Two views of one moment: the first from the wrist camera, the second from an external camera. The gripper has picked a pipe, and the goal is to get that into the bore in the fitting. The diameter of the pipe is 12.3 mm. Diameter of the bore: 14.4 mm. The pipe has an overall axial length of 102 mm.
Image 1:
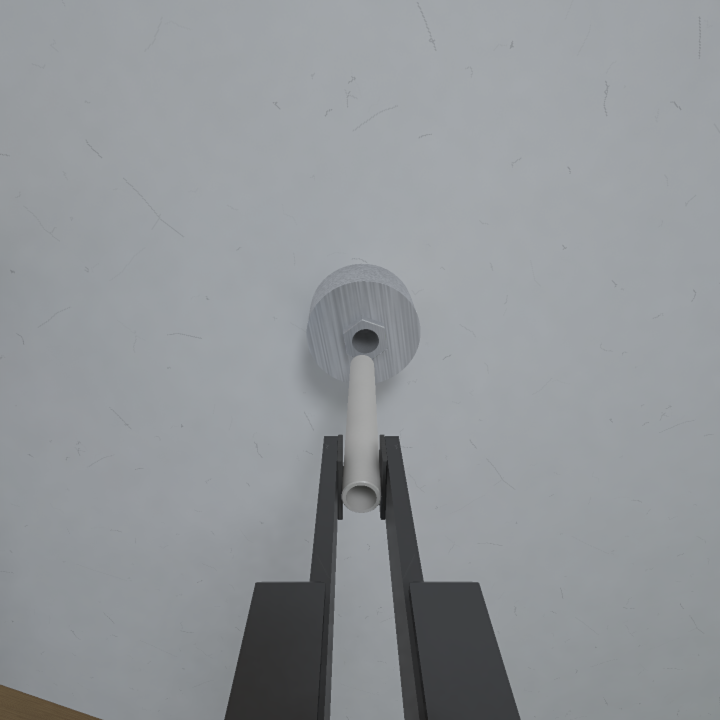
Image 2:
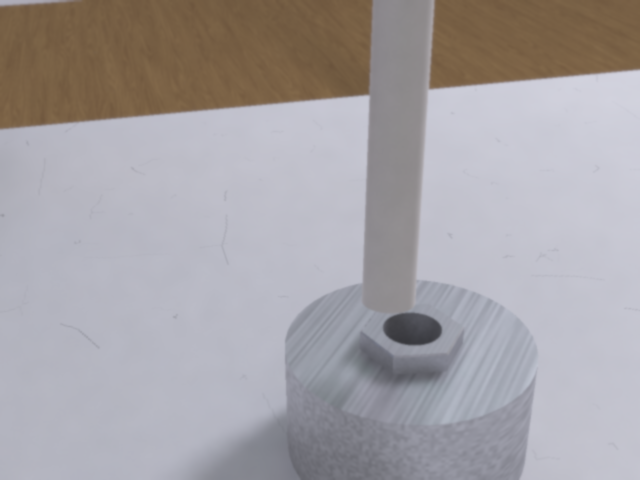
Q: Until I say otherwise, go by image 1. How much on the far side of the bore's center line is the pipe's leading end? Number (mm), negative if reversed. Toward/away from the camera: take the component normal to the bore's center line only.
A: +8.3
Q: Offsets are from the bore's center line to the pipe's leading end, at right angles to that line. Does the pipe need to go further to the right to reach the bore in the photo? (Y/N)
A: Y
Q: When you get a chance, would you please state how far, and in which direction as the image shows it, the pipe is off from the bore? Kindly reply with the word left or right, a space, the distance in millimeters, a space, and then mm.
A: left 2.8 mm
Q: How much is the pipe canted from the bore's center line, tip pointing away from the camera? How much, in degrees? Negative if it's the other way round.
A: +6
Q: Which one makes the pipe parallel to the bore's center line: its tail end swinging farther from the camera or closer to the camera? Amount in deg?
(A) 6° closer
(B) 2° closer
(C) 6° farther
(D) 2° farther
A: C
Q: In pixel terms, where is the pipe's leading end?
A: [362, 365]
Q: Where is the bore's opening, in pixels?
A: [365, 341]
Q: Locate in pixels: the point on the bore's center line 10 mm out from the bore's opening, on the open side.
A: [366, 350]
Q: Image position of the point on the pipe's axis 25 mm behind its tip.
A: [362, 387]
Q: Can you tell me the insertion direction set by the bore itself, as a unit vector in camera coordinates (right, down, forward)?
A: [-0.02, -0.47, 0.88]
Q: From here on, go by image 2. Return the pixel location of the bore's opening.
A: [412, 328]
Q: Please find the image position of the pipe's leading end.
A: [388, 301]
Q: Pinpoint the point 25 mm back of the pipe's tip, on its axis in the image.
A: [393, 198]
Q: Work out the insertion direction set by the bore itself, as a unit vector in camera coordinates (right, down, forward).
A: [0.01, 0.88, 0.47]
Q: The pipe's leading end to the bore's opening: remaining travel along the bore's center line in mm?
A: 11.4 mm
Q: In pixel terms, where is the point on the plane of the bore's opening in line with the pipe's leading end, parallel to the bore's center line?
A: [387, 342]
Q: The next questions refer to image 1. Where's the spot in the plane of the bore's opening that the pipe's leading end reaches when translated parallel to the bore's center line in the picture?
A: [361, 355]
